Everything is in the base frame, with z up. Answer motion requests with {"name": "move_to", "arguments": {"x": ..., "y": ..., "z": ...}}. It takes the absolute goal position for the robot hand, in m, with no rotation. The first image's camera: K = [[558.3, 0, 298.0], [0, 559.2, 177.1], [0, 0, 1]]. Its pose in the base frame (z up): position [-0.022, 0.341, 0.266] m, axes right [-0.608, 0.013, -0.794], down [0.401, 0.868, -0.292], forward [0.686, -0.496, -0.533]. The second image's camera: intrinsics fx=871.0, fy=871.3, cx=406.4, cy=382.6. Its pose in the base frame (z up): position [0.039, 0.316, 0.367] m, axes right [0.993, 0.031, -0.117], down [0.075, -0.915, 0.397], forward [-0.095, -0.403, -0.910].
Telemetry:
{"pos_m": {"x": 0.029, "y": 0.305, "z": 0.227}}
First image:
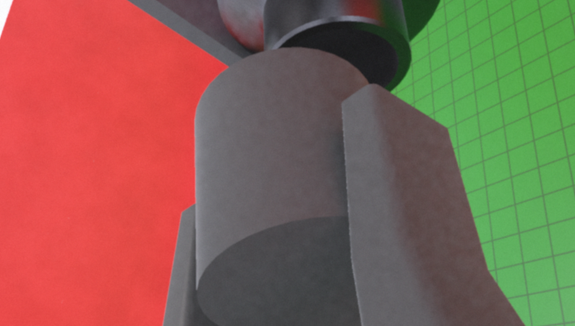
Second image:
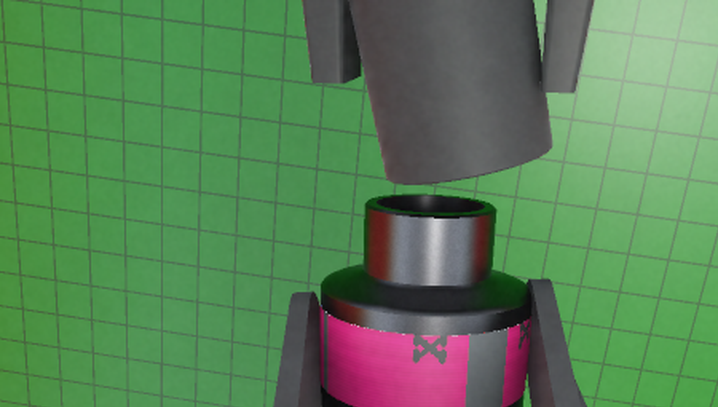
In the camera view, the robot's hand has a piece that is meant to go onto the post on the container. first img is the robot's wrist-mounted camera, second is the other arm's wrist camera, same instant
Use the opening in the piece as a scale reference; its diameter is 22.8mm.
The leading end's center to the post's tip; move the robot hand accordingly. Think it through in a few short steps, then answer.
Now at {"x": 0.029, "y": 0.305, "z": 0.227}
Move by {"x": -0.006, "y": -0.008, "z": -0.005}
x: 0.029 - 0.006 = 0.023
y: 0.305 - 0.008 = 0.297
z: 0.227 - 0.005 = 0.222
Answer: {"name": "move_to", "arguments": {"x": 0.023, "y": 0.297, "z": 0.222}}
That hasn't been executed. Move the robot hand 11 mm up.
{"name": "move_to", "arguments": {"x": 0.029, "y": 0.305, "z": 0.238}}
